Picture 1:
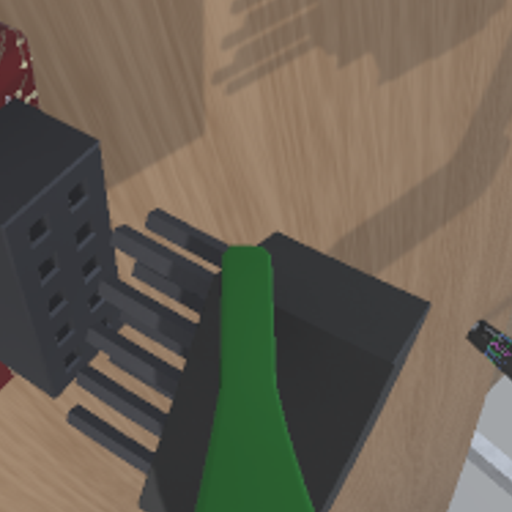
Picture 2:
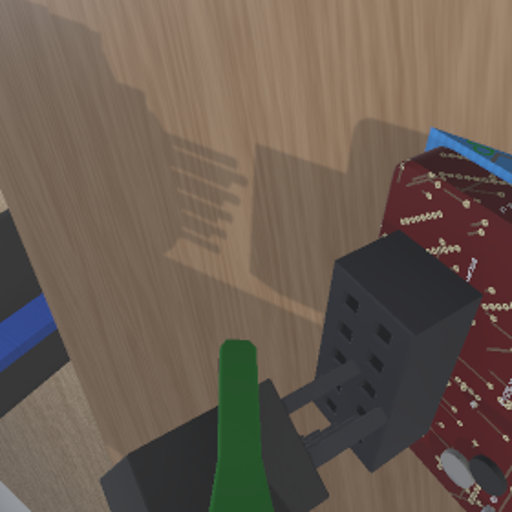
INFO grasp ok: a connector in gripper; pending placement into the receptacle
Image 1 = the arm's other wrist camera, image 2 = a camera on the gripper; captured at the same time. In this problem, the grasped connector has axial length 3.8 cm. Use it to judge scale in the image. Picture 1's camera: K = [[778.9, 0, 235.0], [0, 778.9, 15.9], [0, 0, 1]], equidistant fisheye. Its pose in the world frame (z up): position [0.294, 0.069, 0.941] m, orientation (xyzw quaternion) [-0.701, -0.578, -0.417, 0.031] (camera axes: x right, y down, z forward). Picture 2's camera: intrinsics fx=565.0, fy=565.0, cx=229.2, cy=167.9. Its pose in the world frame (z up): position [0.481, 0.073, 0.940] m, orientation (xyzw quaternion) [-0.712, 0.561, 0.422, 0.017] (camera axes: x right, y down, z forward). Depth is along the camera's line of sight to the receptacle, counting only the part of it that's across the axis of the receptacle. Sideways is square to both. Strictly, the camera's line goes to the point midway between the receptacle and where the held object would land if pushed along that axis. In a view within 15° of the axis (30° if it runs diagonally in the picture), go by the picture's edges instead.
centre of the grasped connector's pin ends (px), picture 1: [109, 320]
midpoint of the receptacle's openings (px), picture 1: [75, 284]
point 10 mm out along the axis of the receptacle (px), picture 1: [128, 316]
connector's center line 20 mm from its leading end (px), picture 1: [230, 391]
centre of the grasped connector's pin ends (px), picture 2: [326, 408]
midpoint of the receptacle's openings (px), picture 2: [352, 373]
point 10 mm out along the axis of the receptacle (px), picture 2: [311, 398]
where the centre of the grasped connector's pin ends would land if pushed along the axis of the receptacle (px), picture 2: [361, 386]
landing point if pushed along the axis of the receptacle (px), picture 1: [63, 292]
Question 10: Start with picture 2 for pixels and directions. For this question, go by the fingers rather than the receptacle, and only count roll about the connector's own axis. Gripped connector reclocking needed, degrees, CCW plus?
+26°
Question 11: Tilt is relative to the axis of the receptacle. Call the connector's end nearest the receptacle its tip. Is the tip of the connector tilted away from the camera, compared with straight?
Yes
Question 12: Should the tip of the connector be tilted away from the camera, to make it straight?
No
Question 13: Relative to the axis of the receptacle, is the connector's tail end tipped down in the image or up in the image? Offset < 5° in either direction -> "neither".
neither
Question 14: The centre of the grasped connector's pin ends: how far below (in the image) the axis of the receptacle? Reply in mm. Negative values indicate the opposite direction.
2.7
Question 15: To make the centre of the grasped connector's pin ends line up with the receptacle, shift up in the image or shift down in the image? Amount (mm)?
2.7 mm up
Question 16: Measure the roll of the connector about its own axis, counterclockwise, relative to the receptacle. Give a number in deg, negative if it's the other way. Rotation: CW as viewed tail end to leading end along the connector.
-26
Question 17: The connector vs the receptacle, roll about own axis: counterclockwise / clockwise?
clockwise
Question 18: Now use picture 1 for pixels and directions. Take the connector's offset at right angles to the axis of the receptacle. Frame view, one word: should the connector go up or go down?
up
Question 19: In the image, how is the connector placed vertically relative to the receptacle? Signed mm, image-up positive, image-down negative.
-1.9 mm
